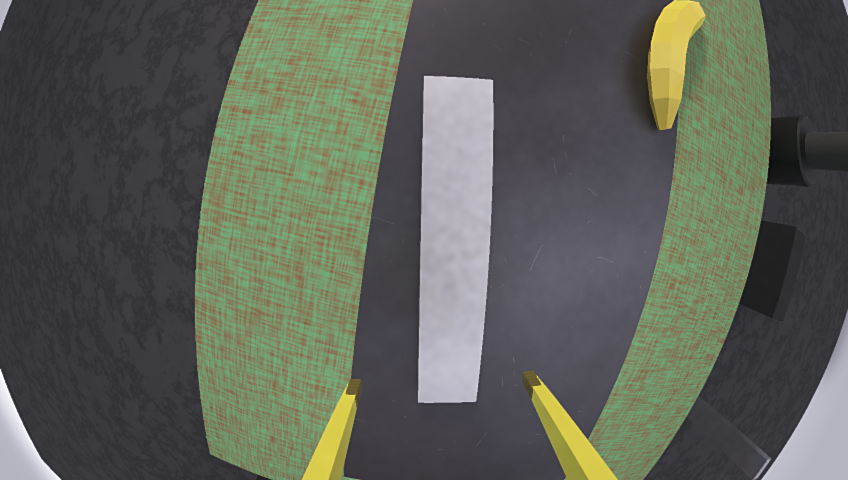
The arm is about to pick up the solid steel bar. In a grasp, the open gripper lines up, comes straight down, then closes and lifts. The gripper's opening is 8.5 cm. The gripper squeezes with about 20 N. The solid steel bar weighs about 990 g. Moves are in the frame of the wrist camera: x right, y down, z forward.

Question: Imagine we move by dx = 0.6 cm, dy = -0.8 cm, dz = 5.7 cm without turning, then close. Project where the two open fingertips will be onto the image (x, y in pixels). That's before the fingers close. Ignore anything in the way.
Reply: (385, 338) and (507, 332)

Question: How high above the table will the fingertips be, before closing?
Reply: 0.3 cm

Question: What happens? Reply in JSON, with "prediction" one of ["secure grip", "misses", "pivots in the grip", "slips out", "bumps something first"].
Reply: {"prediction": "pivots in the grip"}

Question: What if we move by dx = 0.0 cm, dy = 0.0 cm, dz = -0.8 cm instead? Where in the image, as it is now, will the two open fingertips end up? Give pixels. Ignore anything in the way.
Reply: (359, 390) and (526, 382)

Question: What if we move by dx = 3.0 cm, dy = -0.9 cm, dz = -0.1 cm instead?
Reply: (418, 371) and (574, 357)
